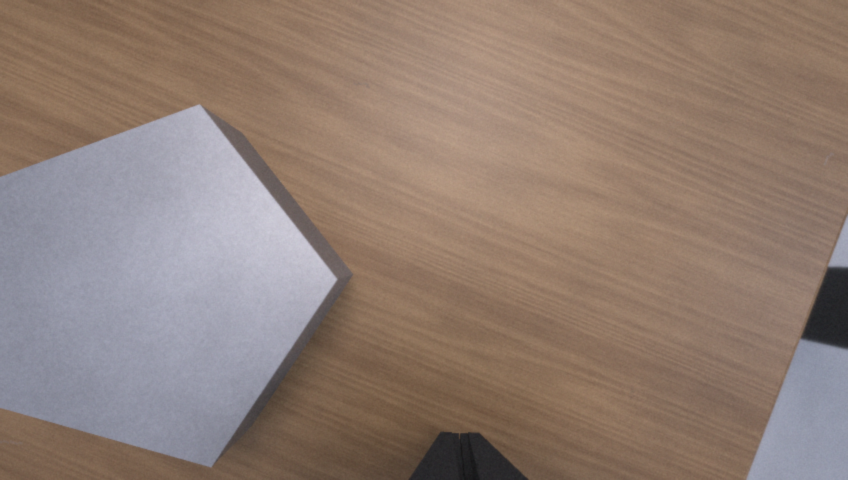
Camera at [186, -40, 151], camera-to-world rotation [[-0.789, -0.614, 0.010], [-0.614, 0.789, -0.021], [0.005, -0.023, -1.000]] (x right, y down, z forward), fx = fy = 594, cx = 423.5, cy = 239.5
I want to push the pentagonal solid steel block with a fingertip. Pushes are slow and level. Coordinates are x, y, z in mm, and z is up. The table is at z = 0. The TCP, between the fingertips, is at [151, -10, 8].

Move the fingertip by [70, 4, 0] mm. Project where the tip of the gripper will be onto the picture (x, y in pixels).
[219, 275]

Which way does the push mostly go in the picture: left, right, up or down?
left

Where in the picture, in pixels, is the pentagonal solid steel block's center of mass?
[175, 283]

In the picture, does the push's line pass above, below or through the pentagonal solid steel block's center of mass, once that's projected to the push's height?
Above it

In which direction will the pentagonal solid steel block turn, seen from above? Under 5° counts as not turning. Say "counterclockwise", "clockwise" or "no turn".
counterclockwise
